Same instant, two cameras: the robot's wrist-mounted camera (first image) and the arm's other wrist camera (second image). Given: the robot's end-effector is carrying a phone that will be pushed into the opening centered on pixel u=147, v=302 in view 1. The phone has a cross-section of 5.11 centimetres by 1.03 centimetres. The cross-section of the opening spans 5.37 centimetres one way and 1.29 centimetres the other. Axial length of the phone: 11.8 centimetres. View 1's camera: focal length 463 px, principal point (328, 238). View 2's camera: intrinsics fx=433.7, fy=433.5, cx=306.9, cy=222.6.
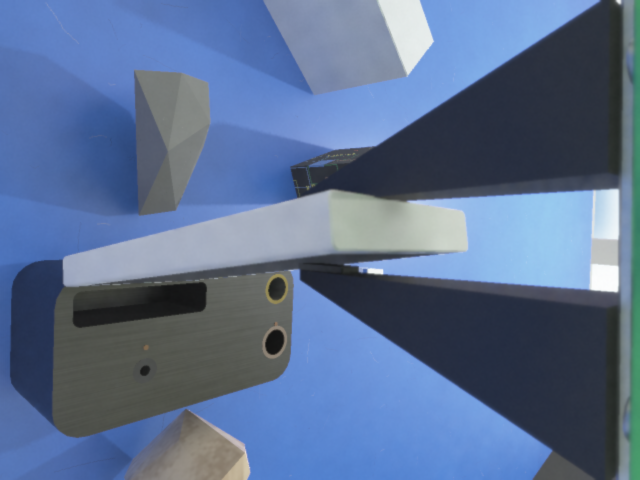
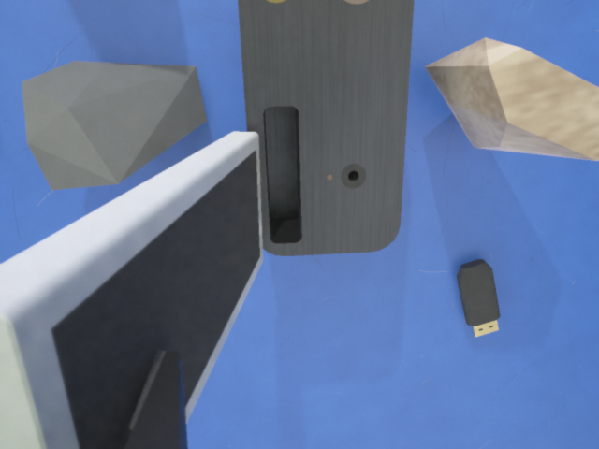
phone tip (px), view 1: (137, 269)
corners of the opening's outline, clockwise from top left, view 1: (73, 292), (207, 281), (206, 311), (72, 329)
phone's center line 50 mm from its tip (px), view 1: (217, 257)
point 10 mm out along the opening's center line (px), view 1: (159, 306)
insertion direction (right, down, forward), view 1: [-0.74, -0.06, 0.67]
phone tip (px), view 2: (247, 200)
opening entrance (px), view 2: (283, 178)
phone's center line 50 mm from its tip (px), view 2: (203, 257)
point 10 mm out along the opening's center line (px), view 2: (284, 186)
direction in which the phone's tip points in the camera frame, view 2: [0.11, -0.35, 0.93]
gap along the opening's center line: 5.0 mm
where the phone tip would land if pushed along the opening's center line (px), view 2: (248, 196)
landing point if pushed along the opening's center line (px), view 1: (131, 268)
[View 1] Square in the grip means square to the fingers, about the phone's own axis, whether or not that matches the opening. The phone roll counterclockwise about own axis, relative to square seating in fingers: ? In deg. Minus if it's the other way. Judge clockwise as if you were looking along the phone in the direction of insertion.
-1
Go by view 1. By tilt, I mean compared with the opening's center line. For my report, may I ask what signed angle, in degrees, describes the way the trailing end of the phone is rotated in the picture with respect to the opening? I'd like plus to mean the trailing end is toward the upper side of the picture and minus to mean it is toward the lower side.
+10°
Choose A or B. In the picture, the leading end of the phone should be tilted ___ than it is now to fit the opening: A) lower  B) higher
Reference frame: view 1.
B
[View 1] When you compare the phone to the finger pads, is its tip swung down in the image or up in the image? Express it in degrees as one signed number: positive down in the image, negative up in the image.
+7
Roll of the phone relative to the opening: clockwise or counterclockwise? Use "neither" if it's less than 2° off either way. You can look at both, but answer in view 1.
neither
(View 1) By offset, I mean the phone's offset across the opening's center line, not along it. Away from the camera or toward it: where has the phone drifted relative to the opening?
Toward it
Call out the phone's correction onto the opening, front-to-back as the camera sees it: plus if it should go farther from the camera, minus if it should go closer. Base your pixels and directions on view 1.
+10.6 mm
